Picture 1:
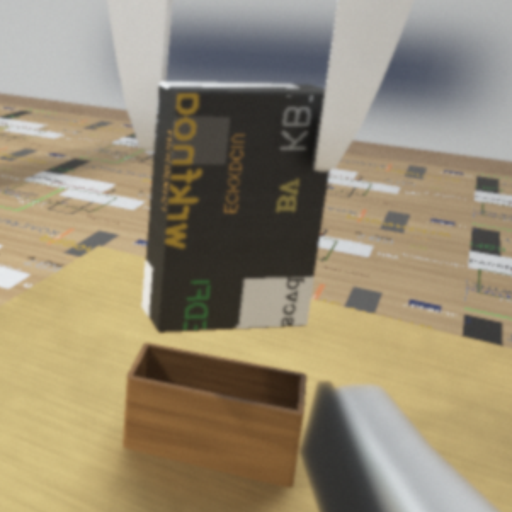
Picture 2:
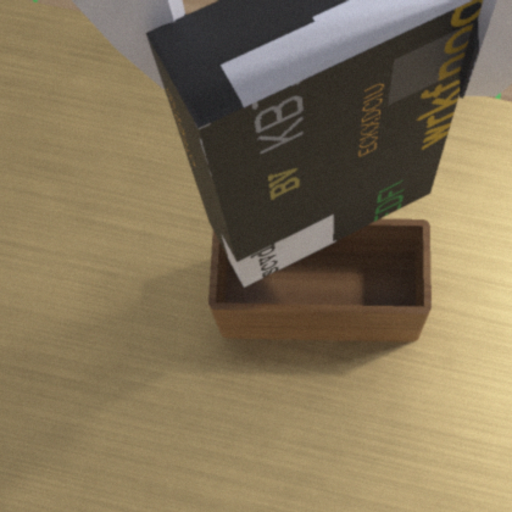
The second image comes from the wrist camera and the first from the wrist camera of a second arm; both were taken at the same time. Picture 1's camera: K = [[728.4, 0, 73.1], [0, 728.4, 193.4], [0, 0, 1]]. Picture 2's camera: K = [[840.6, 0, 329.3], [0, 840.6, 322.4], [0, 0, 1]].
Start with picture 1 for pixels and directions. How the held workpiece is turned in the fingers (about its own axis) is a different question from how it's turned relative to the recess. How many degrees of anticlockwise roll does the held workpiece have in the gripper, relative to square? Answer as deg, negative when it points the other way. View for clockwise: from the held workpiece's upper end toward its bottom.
29

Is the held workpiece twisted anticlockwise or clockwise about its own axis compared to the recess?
anticlockwise

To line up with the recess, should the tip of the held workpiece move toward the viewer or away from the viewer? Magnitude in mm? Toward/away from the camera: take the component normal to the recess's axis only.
away, 5.4 mm

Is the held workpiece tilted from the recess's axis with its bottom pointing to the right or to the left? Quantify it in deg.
0°
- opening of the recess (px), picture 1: [217, 375]
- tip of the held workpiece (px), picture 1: [222, 317]
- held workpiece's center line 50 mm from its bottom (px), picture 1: [237, 188]
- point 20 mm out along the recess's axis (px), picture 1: [222, 329]
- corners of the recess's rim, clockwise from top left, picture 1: [148, 345], [301, 375], [298, 410], [132, 375]
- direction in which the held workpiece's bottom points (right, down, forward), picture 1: [-0.04, 0.96, 0.29]
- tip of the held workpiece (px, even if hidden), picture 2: [320, 209]
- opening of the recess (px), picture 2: [320, 263]
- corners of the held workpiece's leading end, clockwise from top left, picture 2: [213, 224], [391, 138], [426, 193], [245, 284]
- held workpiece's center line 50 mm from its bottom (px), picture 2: [319, 114]
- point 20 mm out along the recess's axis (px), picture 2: [320, 238]
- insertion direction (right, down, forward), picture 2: [-0.01, 0.29, 0.96]
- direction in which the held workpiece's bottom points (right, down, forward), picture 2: [-0.01, 0.27, 0.96]
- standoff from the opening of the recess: 27.6 mm
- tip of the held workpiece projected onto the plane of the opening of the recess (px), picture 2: [320, 247]
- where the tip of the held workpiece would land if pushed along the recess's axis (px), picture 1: [216, 382]
